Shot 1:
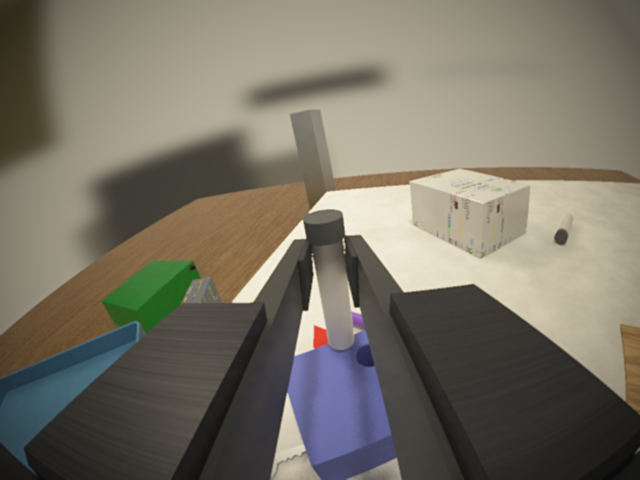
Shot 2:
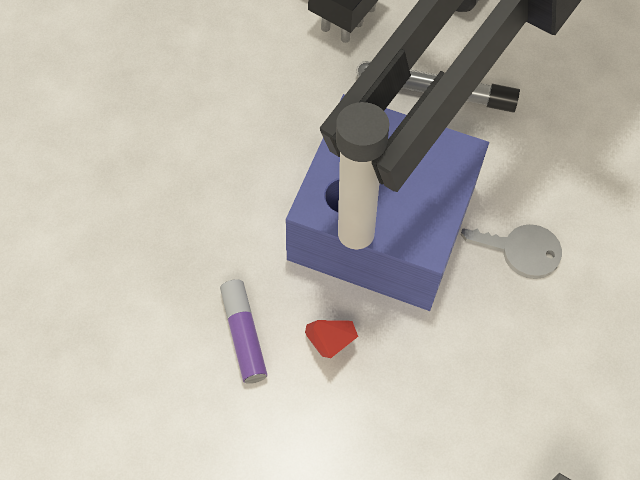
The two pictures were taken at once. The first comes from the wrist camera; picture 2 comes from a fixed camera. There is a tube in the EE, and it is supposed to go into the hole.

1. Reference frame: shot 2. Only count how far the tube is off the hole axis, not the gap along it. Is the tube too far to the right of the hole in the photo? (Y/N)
Y
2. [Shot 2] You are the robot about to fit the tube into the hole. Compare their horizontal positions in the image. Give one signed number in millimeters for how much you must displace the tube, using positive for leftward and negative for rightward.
+6.1 mm
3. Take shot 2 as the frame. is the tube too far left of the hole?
no
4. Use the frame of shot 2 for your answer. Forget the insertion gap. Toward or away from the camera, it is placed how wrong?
Too much toward the camera
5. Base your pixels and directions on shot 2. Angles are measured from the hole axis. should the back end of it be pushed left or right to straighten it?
right
